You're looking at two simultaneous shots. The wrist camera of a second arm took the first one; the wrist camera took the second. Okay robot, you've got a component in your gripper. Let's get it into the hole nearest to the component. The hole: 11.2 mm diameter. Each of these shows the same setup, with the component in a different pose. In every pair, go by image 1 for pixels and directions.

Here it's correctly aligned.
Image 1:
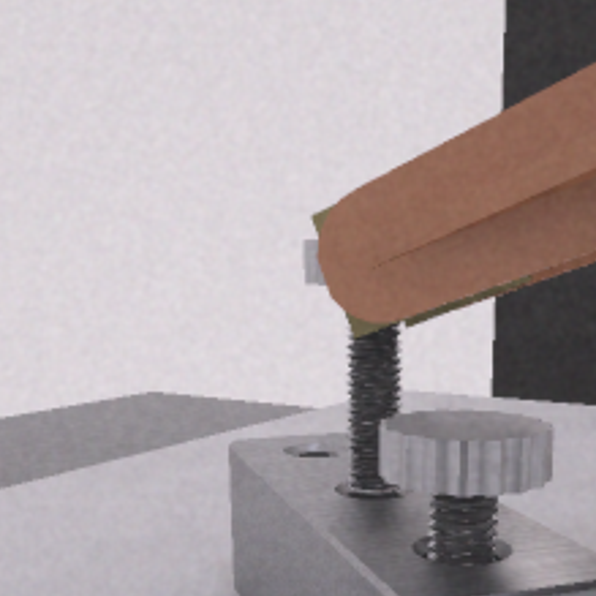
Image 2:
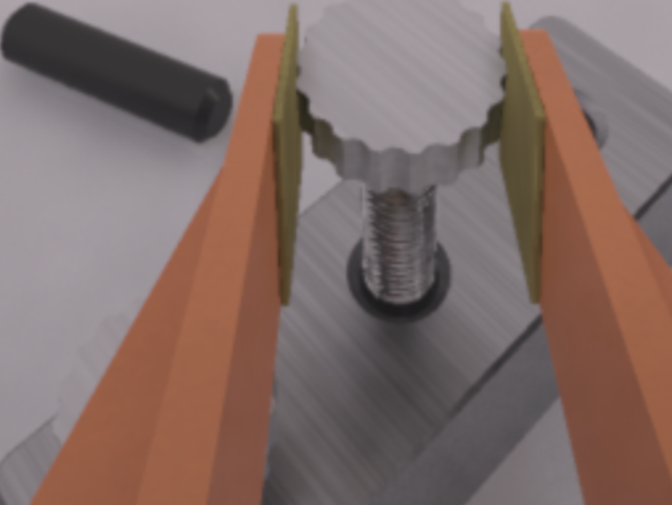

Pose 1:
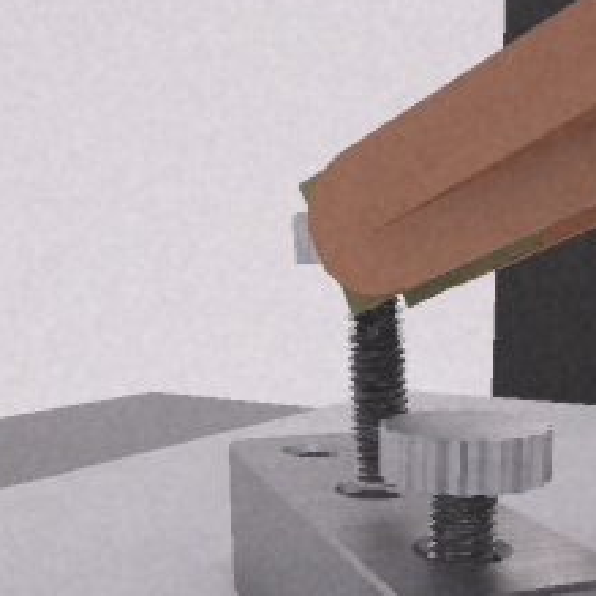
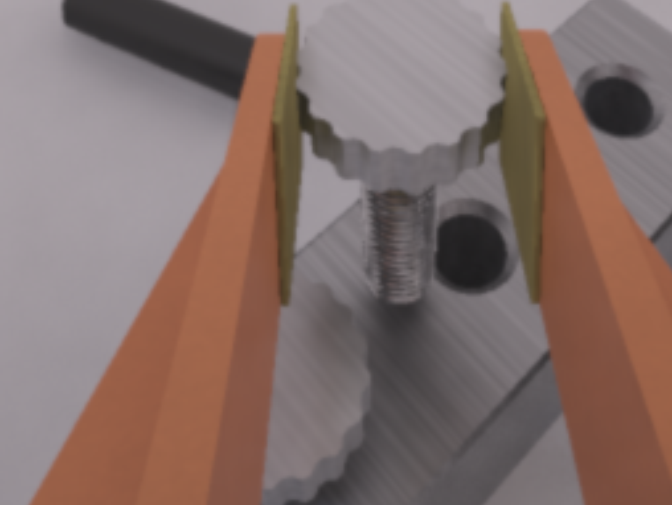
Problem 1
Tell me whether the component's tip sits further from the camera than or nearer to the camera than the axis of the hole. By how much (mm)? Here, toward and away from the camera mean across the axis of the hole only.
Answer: nearer, 11.8 mm

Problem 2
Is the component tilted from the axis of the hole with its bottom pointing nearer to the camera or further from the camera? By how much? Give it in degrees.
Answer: nearer, 1.4 degrees

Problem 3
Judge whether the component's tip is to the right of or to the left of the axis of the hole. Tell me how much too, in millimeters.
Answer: right, 1.7 mm

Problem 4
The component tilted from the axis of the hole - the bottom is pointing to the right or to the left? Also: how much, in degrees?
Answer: right, 3.4 degrees

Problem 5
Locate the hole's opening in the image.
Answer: (374, 488)

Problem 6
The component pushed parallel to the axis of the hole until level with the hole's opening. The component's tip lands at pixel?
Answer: (383, 506)

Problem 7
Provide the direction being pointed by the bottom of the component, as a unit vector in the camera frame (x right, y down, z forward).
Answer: [0.06, 0.97, 0.21]

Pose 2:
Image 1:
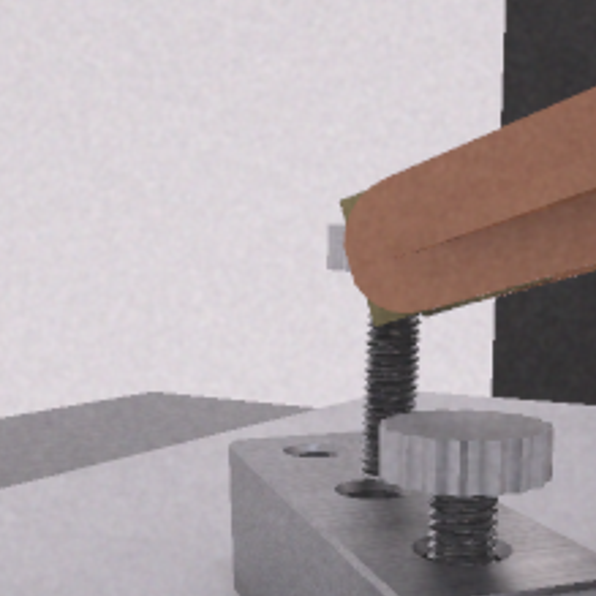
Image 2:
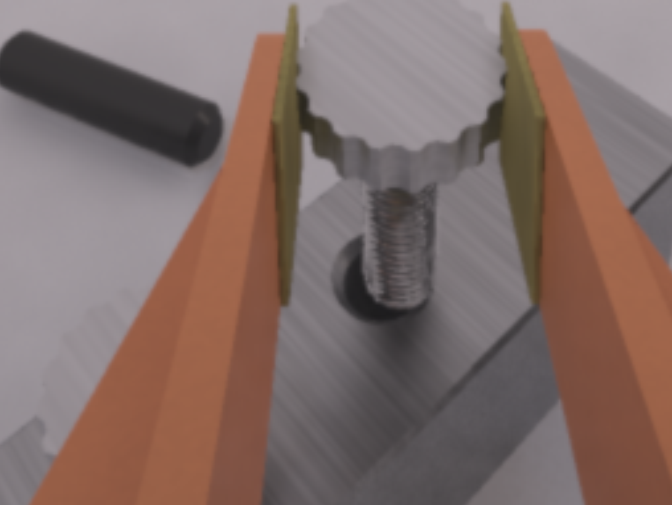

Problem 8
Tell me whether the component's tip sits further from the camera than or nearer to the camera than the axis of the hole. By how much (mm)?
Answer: further, 1.7 mm

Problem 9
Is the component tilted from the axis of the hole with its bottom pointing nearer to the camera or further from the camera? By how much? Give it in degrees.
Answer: further, 1.2 degrees

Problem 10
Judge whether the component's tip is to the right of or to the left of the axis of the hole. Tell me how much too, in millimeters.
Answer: right, 2.2 mm

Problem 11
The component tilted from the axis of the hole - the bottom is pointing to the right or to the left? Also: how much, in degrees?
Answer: left, 2.5 degrees

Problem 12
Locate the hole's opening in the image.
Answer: (374, 488)

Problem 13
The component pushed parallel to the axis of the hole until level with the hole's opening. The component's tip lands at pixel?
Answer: (386, 486)

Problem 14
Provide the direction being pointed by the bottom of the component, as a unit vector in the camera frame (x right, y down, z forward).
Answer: [-0.04, 0.96, 0.26]

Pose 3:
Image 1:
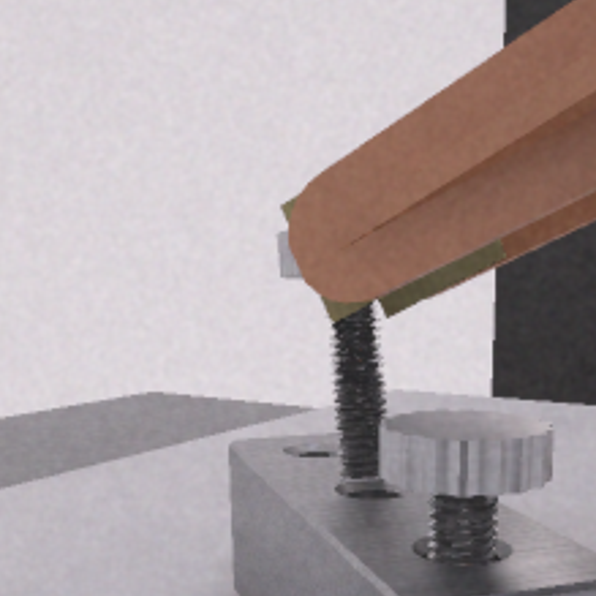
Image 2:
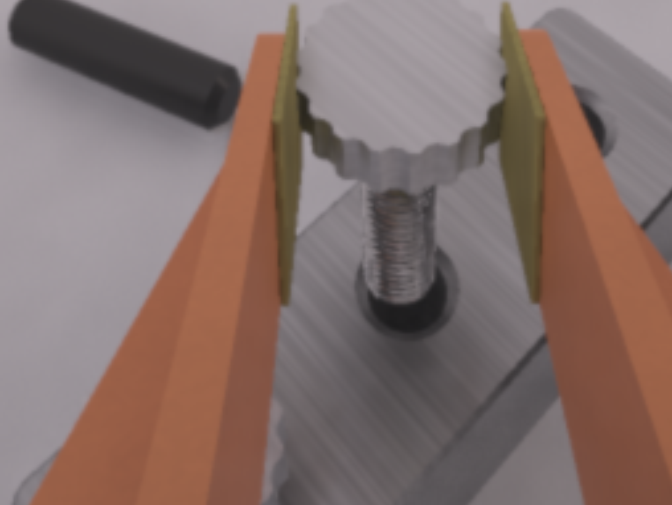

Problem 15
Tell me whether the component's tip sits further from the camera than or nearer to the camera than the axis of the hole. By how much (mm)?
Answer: nearer, 0.5 mm

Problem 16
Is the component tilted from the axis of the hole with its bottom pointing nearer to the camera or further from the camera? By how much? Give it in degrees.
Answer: nearer, 3.5 degrees

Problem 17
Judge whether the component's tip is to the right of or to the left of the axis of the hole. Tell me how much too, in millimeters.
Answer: left, 1.4 mm

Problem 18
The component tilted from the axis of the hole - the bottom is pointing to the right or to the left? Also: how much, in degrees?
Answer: right, 4.4 degrees

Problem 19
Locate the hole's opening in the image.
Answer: (374, 488)

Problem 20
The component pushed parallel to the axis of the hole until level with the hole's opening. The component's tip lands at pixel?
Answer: (366, 489)

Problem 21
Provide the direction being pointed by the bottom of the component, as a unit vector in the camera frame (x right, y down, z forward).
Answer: [0.08, 0.98, 0.18]

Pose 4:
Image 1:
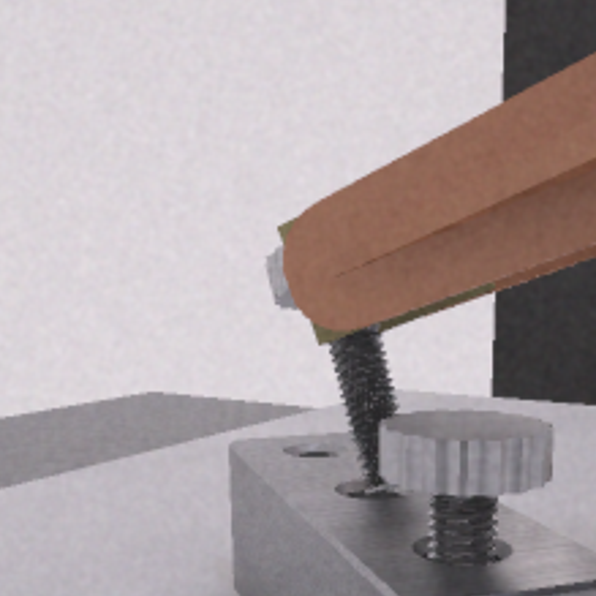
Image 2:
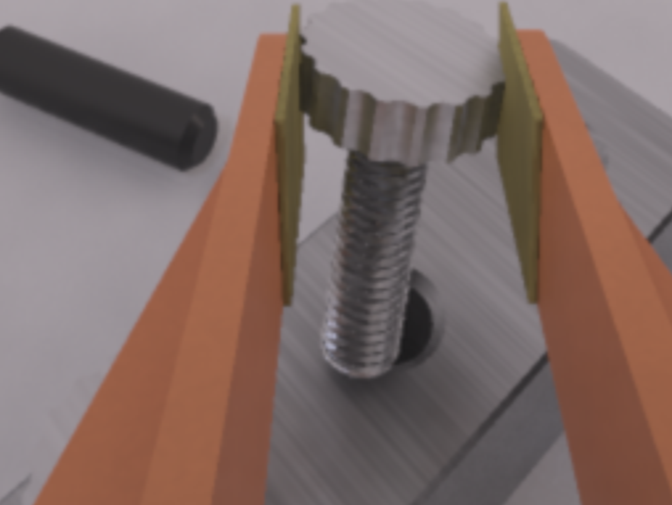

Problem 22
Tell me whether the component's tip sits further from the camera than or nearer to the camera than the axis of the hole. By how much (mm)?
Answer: nearer, 5.9 mm

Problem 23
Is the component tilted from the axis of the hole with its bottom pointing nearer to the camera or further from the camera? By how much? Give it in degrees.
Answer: nearer, 15.1 degrees

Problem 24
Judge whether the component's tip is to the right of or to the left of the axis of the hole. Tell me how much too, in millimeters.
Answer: right, 3.1 mm

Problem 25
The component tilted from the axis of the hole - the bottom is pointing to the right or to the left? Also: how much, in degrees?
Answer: right, 14.3 degrees

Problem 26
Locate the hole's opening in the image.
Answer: (374, 488)

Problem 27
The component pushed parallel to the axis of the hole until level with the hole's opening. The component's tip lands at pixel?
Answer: (391, 497)

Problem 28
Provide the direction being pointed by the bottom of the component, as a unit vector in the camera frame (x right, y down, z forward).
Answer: [0.24, 0.97, -0.03]
